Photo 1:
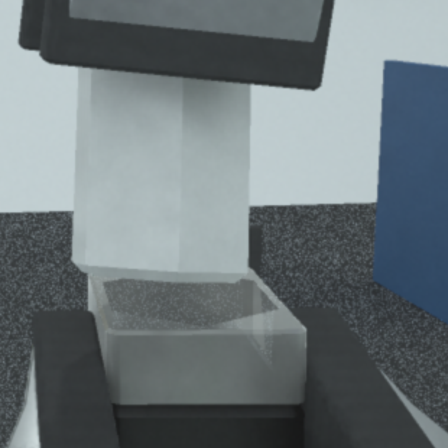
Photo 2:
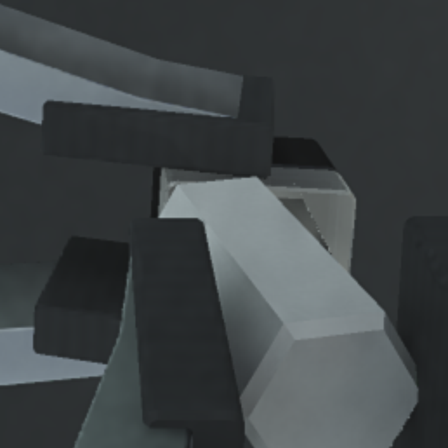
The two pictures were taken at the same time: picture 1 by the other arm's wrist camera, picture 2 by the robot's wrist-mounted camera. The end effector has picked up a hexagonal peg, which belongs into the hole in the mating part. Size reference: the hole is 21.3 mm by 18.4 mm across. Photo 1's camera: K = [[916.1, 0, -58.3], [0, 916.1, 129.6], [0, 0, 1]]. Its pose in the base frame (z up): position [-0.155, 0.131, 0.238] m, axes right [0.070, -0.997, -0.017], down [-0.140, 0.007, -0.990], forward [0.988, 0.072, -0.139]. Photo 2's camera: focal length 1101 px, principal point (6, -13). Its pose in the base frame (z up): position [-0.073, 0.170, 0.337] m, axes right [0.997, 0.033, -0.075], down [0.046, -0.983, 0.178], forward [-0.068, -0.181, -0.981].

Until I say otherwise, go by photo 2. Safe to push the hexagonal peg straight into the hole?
No. Tilt the hexagonal peg's back end 11° to the left and 8° nearer to the camera, pivoting on its tip. Twist it 4° clockwise, as seen from its back end. Shift the hexagonal peg 4.1 mm to the right and 6.4 mm further from the camera. Then guide it straight in.
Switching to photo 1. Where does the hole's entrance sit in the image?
(185, 295)
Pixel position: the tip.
(155, 276)
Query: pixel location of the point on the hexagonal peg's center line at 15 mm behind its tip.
(158, 142)
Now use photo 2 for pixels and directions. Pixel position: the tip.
(212, 241)
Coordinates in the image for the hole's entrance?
(255, 265)
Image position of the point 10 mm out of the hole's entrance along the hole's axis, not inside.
(267, 300)
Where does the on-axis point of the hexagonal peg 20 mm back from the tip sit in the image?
(276, 327)
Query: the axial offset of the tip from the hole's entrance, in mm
4.2 mm
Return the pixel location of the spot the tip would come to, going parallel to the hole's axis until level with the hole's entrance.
(209, 229)
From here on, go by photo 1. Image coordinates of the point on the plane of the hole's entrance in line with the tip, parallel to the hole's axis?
(155, 312)
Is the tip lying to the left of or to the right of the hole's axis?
left
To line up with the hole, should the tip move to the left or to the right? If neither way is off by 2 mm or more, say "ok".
right
